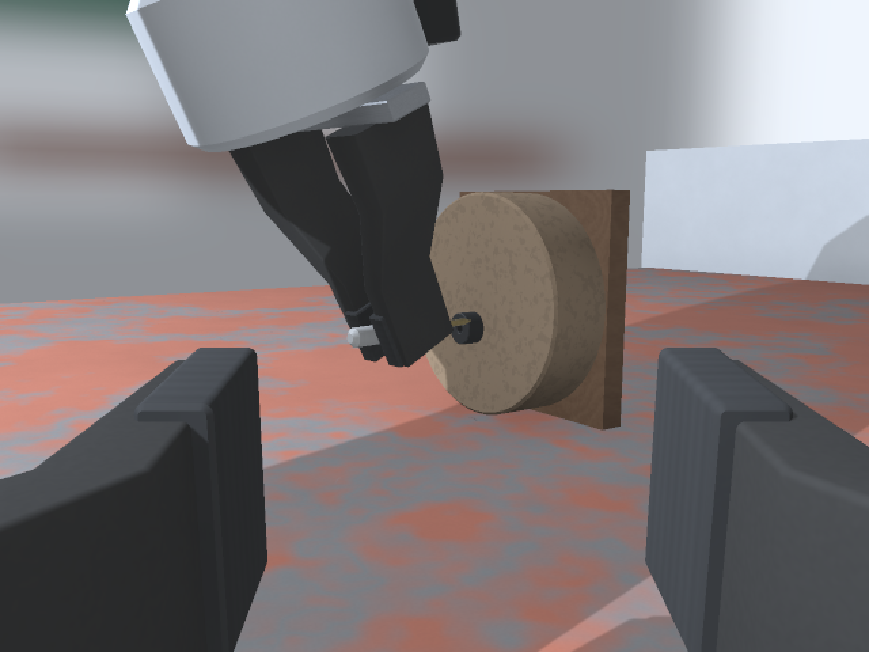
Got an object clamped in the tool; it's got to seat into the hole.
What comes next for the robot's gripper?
Swing the object's rear end 2 degrees up in the image and 6 degrees farther from the camera, pivoting on its tip. Shift the object 3 mm down in the image and 9 mm farther from the camera. Then guide it straight in.
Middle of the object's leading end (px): [470, 320]
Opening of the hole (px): [459, 328]
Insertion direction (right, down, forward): [0.81, -0.08, 0.59]
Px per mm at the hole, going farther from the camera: 1.6
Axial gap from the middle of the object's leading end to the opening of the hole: 1 mm
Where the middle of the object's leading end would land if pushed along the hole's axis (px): [473, 320]
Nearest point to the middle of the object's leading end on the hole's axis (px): [456, 329]
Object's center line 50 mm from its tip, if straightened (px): [356, 331]
